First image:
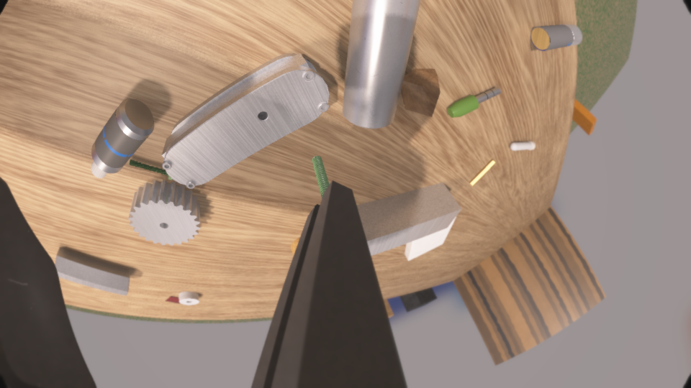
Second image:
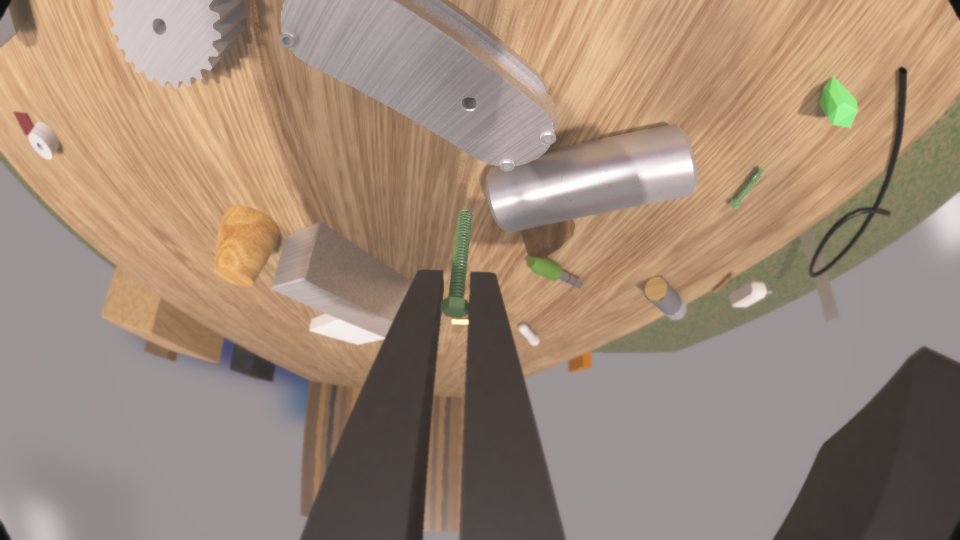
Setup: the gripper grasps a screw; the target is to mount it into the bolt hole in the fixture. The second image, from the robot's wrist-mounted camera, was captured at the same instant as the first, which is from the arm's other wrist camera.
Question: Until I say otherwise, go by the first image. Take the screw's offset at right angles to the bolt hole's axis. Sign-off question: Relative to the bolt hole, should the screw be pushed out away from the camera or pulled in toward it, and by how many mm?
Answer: In toward the camera, 11.7 mm
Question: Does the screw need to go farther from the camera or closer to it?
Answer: Closer to the camera, by 11.7 mm.
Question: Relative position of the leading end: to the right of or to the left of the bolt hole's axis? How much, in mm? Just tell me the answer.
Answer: 16.1 mm right
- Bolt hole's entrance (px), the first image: [263, 116]
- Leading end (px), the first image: [316, 159]
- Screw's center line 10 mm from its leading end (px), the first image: [321, 177]
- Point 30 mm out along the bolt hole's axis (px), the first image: [271, 161]
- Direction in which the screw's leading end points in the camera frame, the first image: [-0.26, -0.76, 0.59]
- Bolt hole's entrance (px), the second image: [469, 104]
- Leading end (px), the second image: [465, 213]
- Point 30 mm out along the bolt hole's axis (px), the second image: [463, 183]
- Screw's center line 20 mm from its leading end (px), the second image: [458, 275]
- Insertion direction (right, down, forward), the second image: [0.03, -0.90, 0.44]
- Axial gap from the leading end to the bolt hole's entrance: 24.1 mm
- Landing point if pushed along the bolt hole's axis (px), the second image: [469, 153]
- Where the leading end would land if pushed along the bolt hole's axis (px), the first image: [303, 125]
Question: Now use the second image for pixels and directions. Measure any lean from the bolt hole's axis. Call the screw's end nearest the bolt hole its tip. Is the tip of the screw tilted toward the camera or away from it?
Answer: away
